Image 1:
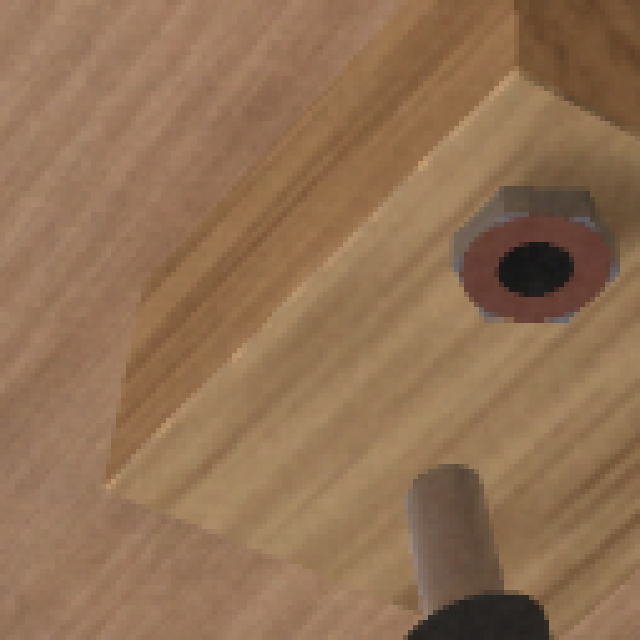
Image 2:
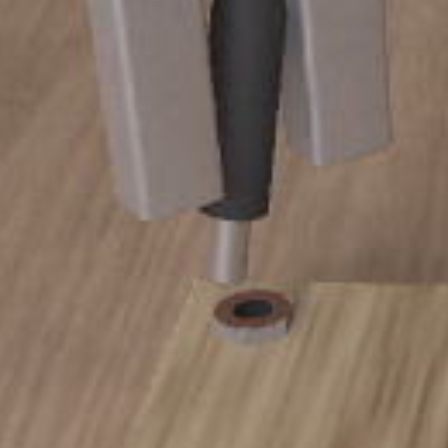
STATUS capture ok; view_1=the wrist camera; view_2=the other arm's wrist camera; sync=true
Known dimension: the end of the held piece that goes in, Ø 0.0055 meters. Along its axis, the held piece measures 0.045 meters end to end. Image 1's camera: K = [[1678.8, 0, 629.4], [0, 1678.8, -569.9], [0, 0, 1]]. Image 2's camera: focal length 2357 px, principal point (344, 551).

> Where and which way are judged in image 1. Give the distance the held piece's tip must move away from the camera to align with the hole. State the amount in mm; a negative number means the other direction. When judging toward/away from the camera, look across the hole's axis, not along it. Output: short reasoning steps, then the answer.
Image 1: tip at (441, 481), hole at (535, 269)
Image 2: tip at (225, 281), hole at (252, 309)
Let g be the gap along the axis, d the offset away from image 1's camera, and s the offset to the right in image 1
s ≈ -7.0 mm
In image 1 it looks 12.9 mm out along the axis: 0.78 g + 0.63 d + 0.02 s = 12.9
In image 2 it looks 4.2 mm out along the axis: 0.87 g - 0.45 d + 0.2 s = 4.2
Solving: g = 10.5 mm, d = 7.8 mm
=> -7.8

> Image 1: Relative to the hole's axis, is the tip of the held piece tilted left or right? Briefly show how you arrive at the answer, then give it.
Tip at (441, 481)
10 mm back along its center line: (469, 628)
If it were straight, that would be at (438, 633)
The difference has a component of 30.4 px right
At about 15.56 px/mm, that's 30.4 / 15.56 = 2.0 mm
Its back end leans asin(2.0 / 10) = 12° that way, so its tip points left
=> Left
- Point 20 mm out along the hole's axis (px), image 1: (546, 543)
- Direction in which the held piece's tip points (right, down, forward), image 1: [-0.28, -0.40, 0.87]
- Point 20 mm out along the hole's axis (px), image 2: (239, 184)
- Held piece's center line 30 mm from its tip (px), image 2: (243, 72)
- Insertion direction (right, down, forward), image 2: [0.07, 0.81, 0.58]
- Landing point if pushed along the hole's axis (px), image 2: (233, 346)
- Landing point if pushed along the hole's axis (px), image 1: (443, 346)

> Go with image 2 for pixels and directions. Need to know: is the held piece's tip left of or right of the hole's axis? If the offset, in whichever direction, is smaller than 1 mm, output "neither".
Left
